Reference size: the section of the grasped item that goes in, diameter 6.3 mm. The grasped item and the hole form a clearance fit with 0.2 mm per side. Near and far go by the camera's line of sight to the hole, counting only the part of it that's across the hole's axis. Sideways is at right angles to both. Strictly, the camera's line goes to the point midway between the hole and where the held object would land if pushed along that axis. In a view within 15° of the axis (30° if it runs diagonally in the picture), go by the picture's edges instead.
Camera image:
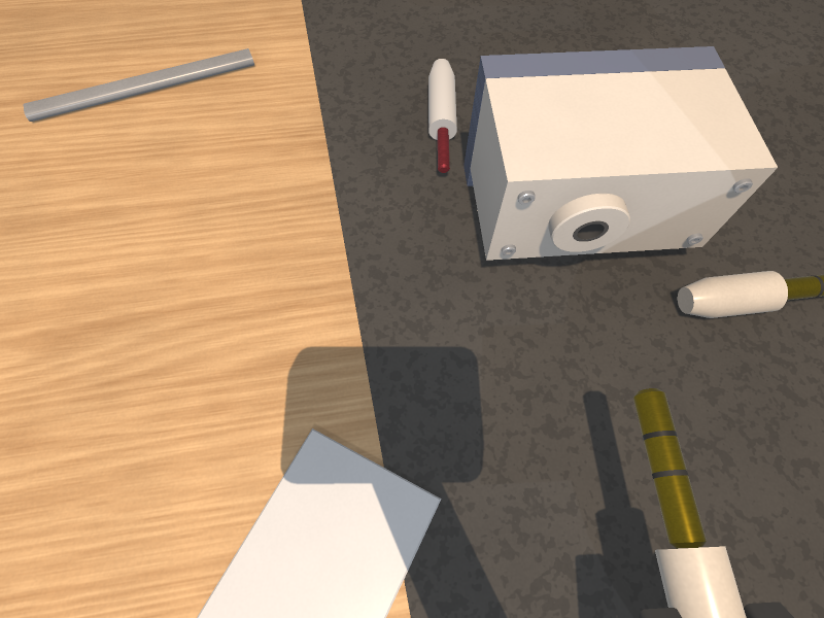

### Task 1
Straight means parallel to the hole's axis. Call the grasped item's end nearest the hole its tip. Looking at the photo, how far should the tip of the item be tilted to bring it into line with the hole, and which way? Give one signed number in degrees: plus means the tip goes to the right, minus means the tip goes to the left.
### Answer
-2°

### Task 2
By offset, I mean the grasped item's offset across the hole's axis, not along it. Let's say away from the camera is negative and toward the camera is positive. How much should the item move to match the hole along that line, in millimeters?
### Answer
-4 mm

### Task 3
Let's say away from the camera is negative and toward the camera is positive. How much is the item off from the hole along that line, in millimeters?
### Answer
+4 mm

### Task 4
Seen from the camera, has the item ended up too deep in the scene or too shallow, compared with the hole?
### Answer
Too shallow

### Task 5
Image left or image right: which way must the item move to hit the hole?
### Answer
Image left

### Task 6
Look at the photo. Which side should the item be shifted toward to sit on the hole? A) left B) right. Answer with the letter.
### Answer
A

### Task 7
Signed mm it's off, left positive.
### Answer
-2 mm
